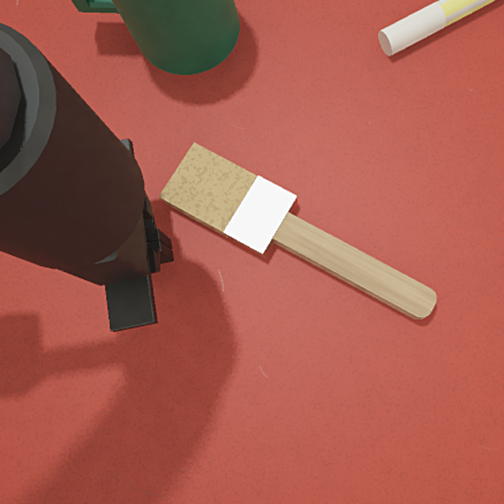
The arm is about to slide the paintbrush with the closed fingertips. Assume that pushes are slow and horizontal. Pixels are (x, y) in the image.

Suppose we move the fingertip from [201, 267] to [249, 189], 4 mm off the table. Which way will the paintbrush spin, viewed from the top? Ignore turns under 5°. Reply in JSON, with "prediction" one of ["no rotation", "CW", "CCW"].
{"prediction": "CW"}
